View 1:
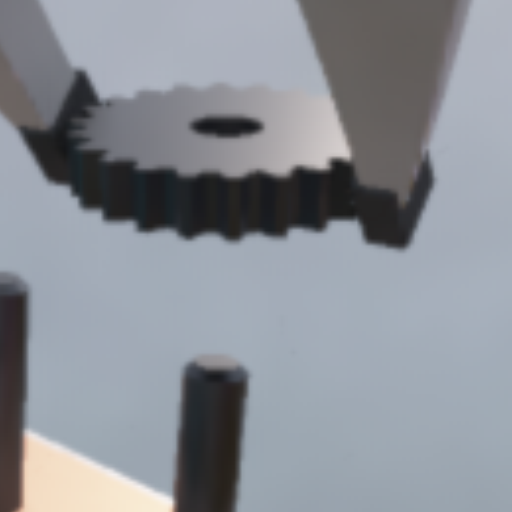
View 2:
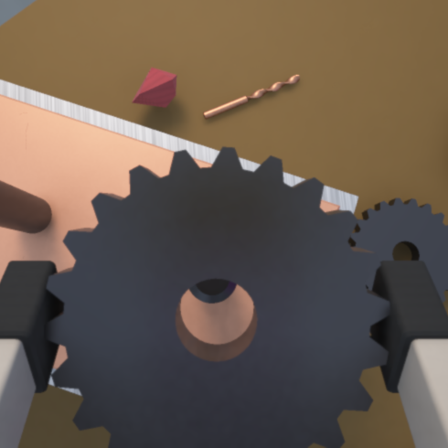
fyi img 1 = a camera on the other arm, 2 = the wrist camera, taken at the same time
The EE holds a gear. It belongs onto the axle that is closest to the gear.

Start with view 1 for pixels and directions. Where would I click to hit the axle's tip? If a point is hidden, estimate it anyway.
(216, 361)
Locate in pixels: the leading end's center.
(225, 185)
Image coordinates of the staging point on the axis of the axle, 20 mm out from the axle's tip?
(225, 258)
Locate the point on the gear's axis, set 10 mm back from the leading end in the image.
(226, 129)
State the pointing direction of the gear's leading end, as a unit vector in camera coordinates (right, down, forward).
[0.00, 0.86, 0.51]
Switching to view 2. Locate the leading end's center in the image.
(217, 307)
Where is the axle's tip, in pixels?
(211, 276)
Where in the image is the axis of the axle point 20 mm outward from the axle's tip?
(211, 277)
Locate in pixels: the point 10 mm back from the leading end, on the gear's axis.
(216, 319)
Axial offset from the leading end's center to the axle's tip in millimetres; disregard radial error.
34.5 mm
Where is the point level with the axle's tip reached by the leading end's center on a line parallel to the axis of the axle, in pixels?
(216, 298)
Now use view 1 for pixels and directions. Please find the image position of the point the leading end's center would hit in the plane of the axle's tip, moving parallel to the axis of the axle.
(210, 369)
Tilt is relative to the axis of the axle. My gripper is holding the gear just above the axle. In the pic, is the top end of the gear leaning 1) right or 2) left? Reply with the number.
2
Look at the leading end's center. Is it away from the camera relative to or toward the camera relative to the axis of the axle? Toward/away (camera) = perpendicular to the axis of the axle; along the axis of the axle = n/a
toward
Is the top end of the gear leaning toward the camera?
Yes
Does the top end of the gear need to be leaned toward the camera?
No
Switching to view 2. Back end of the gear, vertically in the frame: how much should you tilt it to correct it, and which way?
7.4°, up
